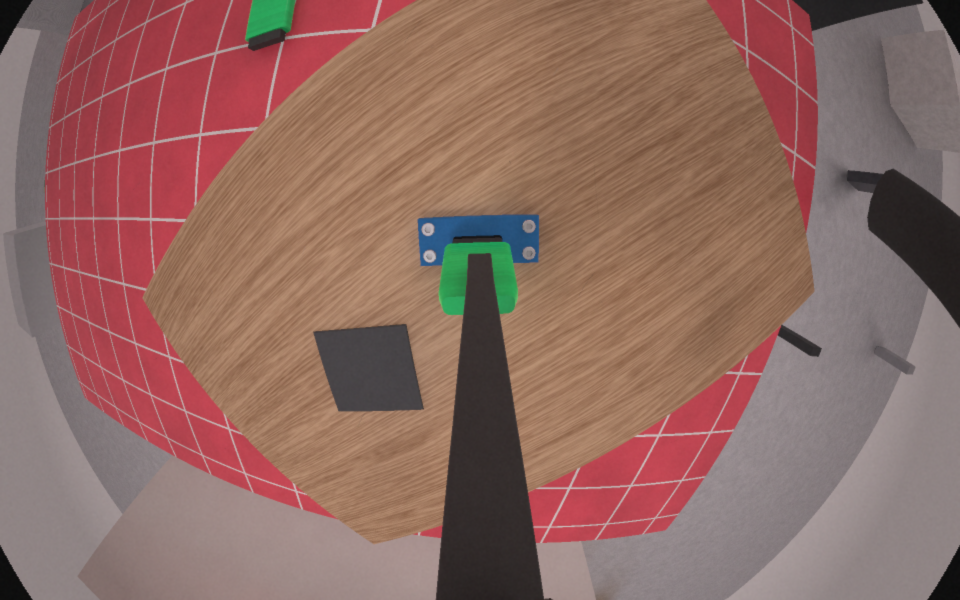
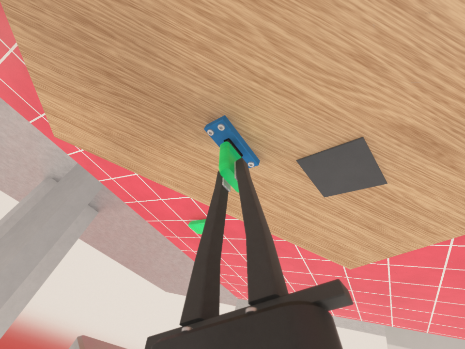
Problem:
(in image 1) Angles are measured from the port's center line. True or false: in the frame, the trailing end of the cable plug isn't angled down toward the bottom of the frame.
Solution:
False
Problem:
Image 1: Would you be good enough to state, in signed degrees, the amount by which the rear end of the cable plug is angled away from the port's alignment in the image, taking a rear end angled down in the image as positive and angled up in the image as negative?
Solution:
+20°
